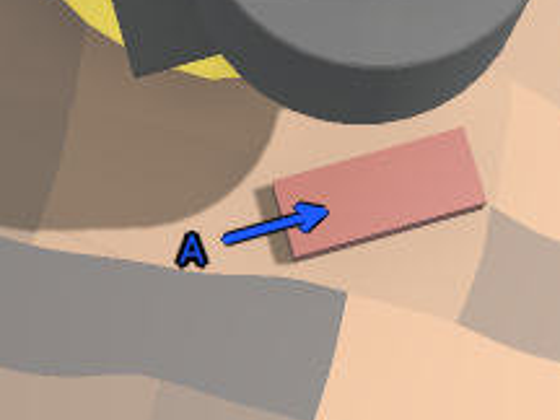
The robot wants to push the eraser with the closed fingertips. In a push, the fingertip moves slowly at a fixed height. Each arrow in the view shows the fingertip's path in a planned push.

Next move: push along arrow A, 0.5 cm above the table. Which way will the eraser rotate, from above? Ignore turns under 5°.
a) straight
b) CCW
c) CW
a
